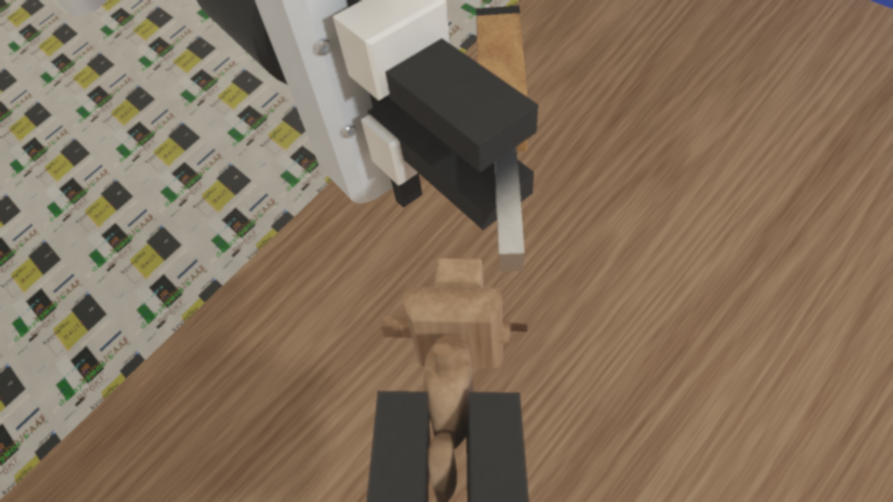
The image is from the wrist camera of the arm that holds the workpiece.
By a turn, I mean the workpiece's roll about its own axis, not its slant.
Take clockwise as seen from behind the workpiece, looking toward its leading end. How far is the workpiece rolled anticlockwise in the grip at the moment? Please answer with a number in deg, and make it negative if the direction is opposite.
5
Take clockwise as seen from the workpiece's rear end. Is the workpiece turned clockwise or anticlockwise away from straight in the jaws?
anticlockwise
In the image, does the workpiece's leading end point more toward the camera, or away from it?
away
